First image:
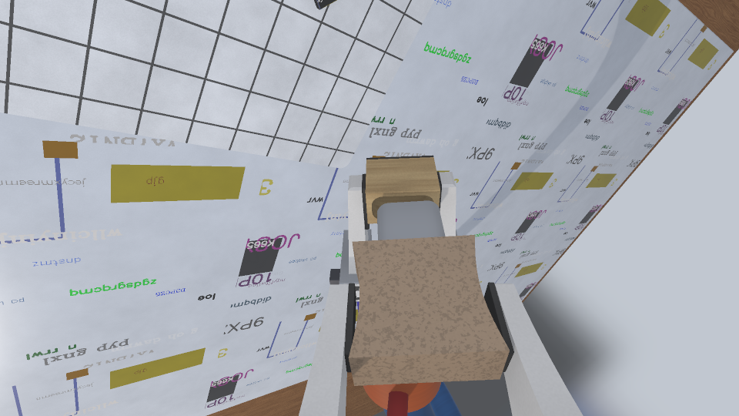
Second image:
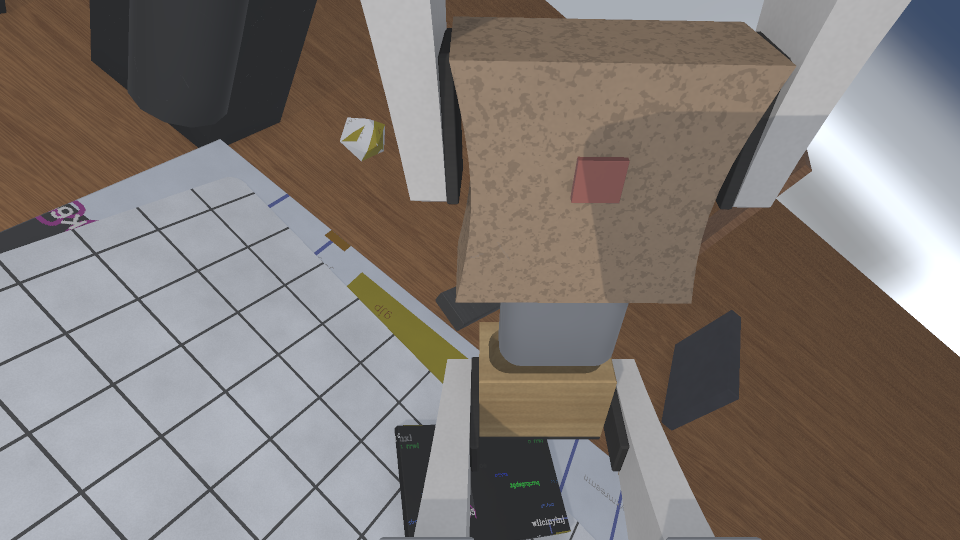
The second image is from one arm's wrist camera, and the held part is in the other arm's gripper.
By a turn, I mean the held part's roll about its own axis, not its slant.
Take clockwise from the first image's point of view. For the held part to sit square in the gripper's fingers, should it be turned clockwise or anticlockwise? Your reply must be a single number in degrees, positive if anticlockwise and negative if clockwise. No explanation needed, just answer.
-3
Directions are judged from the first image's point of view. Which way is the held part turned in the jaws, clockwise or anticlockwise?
Anticlockwise
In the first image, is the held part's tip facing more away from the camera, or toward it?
Away
